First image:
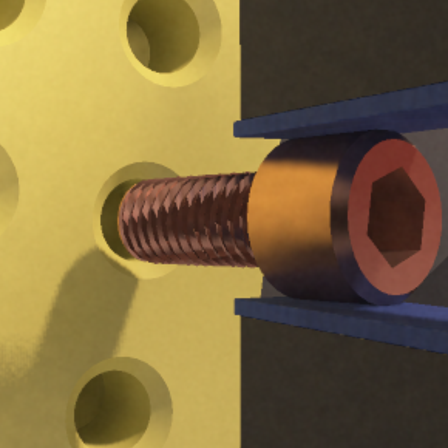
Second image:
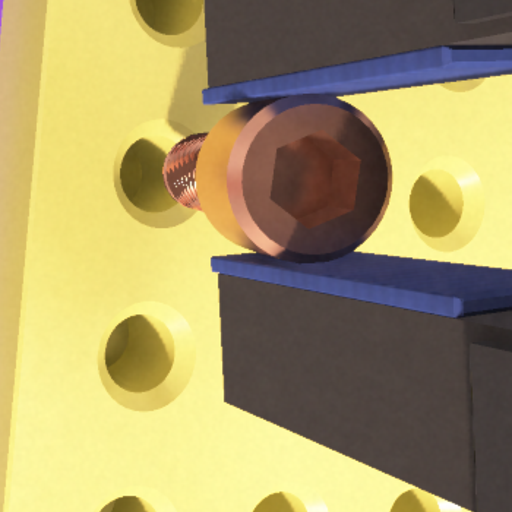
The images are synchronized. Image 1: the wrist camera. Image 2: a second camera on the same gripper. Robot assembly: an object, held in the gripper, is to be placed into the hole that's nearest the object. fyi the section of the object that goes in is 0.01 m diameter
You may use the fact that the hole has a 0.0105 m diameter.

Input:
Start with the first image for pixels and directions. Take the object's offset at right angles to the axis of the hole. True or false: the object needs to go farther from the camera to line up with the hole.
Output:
True

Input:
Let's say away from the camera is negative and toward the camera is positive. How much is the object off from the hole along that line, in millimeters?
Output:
+2.4 mm

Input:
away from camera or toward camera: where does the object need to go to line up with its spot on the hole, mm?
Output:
away from camera, 2.4 mm

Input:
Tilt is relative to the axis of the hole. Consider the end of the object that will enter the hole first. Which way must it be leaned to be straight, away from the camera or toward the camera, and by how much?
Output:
Away from the camera, 14°

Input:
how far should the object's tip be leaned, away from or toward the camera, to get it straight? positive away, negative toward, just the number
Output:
+14°

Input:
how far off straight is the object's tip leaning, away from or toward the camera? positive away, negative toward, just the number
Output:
-14°
